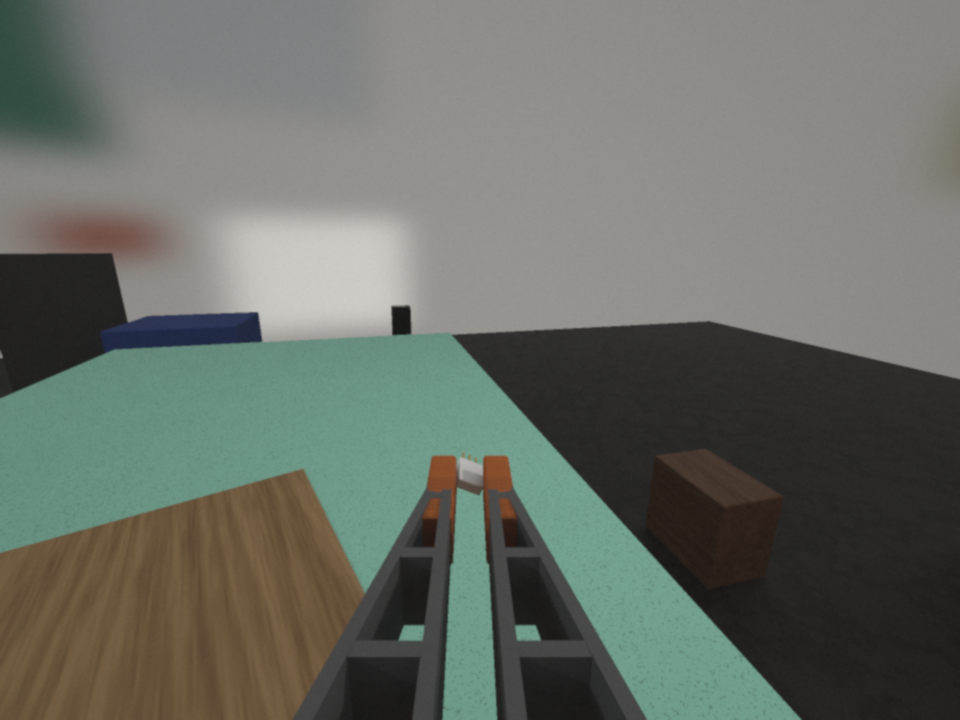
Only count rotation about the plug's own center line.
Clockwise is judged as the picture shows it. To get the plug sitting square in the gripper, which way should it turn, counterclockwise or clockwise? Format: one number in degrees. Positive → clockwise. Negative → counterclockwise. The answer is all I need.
-23
